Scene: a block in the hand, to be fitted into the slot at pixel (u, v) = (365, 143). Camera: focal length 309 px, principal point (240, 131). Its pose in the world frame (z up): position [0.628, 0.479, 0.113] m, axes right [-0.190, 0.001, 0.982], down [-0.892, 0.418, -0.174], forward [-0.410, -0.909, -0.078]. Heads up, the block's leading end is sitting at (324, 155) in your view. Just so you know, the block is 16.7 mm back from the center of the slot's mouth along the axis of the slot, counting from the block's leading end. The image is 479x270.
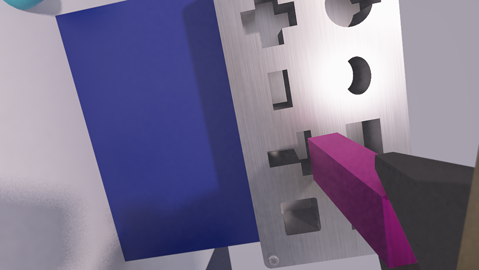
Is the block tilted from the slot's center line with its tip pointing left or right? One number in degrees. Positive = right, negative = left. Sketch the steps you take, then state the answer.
Tip at (324, 155)
50 mm back along its center line: (377, 199)
If it were straight, that would be at (360, 199)
The difference has a component of 17.5 px right
At about 3.28 px/mm, that's 17.5 / 3.28 = 5.3 mm
Its tail end leans asin(5.3 / 50) = 6° that way, so its tip points left
Answer: -6
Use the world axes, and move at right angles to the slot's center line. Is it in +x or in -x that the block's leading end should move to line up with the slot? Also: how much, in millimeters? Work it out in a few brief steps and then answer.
Move right ≈ 24.2 mm, along [-0.18, 0.04, 0.98]
Move down in the image ≈ -2.2 mm, along [-0.95, 0.23, -0.19]
x: 24.2 × -0.18 + -2.2 × -0.95 = -2.3 mm
Answer: -x, 2.3 mm
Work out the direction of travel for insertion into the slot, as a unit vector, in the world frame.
[-0.24, -0.97, 0.00]
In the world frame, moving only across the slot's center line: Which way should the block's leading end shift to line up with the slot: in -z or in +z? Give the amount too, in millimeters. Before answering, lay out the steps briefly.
Move right ≈ 24.2 mm, along [-0.18, 0.04, 0.98]
Move down in the image ≈ -2.2 mm, along [-0.95, 0.23, -0.19]
z: 24.2 × 0.98 + -2.2 × -0.19 = 24.1 mm
Answer: +z, 24.1 mm
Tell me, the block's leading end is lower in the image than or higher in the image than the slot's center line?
Lower
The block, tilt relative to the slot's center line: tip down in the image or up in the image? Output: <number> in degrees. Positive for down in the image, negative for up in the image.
0
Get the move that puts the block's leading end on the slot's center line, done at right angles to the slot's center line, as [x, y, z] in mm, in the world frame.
[-2.3, 0.6, 24.2]
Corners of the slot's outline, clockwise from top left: (345, 124), (379, 118), (384, 162), (350, 167)
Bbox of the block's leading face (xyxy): [308, 133, 340, 177]
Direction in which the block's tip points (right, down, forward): [-0.06, -0.19, 0.98]
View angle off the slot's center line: 23°
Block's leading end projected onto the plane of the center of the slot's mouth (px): (317, 147)
